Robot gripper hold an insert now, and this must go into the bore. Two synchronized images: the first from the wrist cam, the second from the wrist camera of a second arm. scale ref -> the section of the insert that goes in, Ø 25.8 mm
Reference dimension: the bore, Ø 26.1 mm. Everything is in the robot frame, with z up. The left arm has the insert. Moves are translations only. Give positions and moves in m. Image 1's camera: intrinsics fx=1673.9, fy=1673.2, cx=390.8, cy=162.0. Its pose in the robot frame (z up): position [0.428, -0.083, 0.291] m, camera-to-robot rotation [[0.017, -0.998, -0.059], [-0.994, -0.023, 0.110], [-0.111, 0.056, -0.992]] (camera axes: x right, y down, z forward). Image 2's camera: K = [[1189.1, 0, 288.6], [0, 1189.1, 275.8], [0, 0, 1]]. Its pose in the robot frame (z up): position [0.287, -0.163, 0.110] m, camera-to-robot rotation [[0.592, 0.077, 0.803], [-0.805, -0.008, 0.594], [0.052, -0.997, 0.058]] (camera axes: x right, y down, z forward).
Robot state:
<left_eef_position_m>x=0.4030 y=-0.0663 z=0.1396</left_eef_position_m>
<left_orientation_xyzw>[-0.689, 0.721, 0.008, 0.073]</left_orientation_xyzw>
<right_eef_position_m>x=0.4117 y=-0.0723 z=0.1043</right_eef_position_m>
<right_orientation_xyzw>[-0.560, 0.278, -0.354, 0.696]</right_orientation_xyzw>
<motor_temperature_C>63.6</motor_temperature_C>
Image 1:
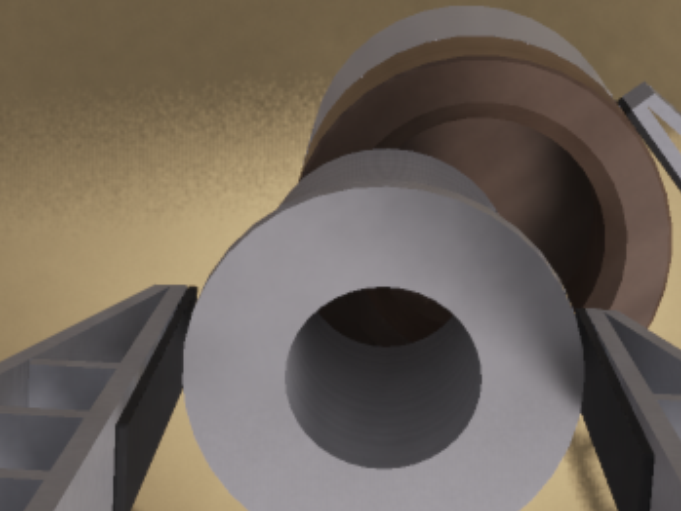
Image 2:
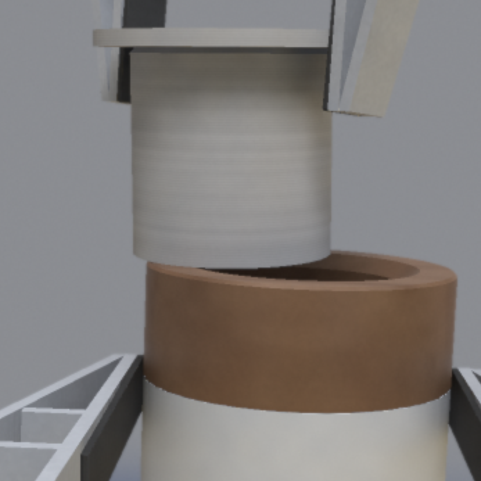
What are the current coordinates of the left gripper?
x=0.4030 y=-0.0663 z=0.1396
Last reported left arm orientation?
[-0.689, 0.721, 0.008, 0.073]
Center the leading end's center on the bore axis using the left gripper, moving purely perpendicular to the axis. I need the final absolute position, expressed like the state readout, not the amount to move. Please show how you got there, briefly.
Now at x=0.4030 y=-0.0663 z=0.1396
Move by x=0.0024 y=-0.0096 z=-0.0006
x: 0.4030 + 0.0024 = 0.4054
y: -0.0663 - 0.0096 = -0.0759
z: 0.1396 - 0.0006 = 0.1390
Answer: x=0.4054 y=-0.0759 z=0.1390
